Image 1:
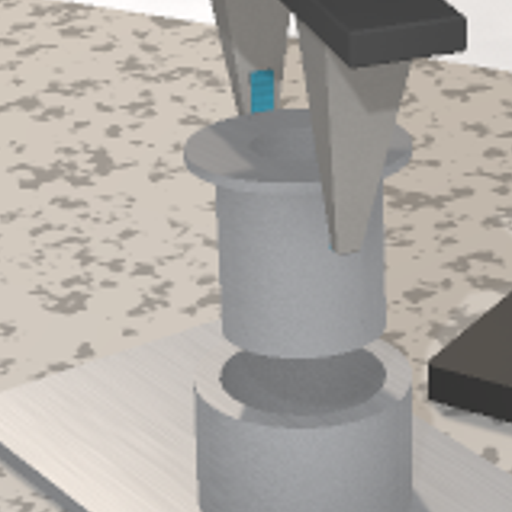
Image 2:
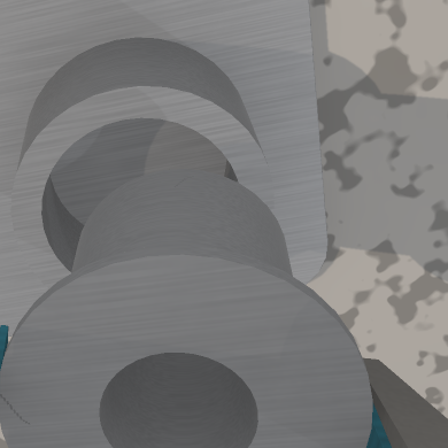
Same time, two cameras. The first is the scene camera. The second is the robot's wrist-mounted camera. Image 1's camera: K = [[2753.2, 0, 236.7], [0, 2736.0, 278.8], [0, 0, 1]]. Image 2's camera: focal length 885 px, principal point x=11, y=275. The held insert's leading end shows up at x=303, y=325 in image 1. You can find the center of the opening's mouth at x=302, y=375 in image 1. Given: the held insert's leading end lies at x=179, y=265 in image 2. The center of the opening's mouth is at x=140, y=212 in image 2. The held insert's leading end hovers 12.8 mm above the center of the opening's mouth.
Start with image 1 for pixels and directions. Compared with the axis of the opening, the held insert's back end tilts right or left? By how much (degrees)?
1.0° left
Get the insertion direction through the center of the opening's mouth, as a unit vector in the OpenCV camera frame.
[0.03, 0.90, 0.44]
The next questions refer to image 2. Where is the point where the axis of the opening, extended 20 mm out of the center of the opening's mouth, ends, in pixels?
x=145, y=279
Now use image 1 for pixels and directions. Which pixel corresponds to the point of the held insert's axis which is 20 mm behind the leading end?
x=300, y=219
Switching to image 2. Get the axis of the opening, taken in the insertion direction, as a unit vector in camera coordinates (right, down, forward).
[0.09, -0.50, 0.86]
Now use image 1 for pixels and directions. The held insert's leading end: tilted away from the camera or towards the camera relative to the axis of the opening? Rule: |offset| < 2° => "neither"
towards
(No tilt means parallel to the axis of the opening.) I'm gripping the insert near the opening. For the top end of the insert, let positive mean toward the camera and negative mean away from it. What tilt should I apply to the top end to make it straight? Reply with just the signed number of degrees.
4.4
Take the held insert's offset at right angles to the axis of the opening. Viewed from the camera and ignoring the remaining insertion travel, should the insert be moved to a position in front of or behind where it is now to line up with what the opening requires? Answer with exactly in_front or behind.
behind
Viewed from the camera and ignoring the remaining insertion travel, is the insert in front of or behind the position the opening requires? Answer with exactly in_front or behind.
in_front
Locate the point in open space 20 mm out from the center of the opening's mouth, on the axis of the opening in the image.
x=301, y=275
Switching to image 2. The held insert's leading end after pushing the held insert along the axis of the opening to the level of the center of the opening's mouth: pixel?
x=173, y=224
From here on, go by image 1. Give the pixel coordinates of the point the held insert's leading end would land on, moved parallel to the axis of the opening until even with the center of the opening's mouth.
x=304, y=389
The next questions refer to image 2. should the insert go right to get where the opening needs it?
no
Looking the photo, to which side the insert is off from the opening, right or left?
Right
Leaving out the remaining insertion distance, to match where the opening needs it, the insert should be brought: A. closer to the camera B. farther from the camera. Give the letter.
A
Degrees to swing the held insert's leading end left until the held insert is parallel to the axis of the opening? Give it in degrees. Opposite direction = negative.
4.2
